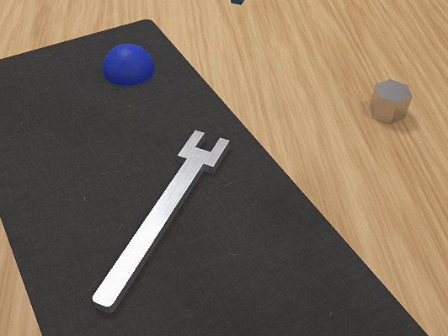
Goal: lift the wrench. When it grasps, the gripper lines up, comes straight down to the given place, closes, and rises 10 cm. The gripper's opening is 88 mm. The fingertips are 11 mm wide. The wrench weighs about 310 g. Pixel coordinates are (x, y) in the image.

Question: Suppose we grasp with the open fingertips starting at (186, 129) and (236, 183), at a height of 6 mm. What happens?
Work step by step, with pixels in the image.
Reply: Way in: clear.
The fingers overlap it by 4 mm from their tips.
Width at the pads: 48 mm
Once gripped, the pads press on it about 20° from head-on.
Weight: about 310 g
Center of mass: (169, 204), 73 mm horizontally from the middle of where it's gripped
That's more twist than the pads can resist.
Answer: It swings in the fingers, since they grip too far from its center of mass.
